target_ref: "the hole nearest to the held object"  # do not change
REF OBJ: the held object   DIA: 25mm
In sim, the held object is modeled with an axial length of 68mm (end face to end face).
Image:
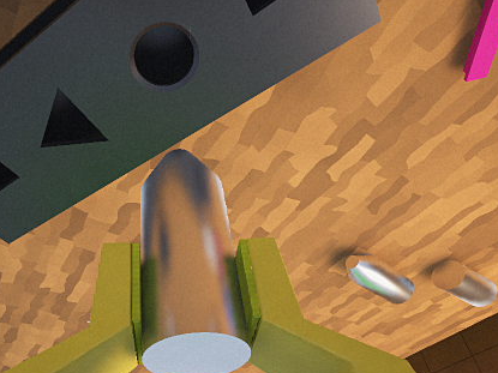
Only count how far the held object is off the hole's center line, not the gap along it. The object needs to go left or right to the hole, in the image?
Left

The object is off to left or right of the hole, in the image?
Right

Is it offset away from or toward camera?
Toward
